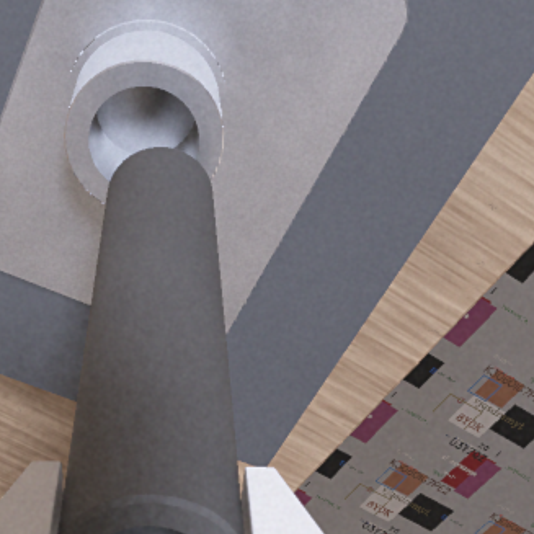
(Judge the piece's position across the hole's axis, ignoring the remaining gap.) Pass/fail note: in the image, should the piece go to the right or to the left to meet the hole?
To the left

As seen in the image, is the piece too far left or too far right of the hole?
Too far right

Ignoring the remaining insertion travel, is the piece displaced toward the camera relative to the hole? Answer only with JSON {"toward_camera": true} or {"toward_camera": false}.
{"toward_camera": false}

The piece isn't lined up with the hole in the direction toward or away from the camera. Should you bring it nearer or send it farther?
Nearer
